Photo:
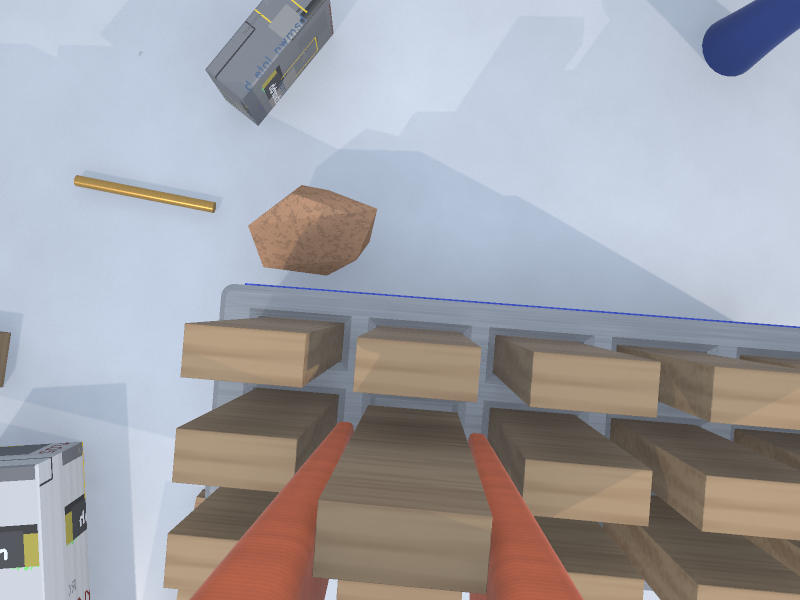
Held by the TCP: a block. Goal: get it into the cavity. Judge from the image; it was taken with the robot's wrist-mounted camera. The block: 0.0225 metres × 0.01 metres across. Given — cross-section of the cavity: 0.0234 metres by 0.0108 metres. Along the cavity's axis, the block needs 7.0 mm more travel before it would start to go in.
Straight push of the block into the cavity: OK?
Yes. It's lined up and straight, so push it straight in.
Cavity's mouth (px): [412, 422]
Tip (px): [411, 428]
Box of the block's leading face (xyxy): [365, 404, 457, 452]
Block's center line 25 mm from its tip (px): [409, 455]
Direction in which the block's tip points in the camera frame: [0.04, 0.01, 1.00]
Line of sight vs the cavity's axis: 11.8°
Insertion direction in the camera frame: [0.04, 0.01, 1.00]
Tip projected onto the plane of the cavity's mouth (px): [411, 422]
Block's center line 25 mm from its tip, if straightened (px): [409, 455]
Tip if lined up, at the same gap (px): [411, 428]
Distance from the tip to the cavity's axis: 0.2 mm
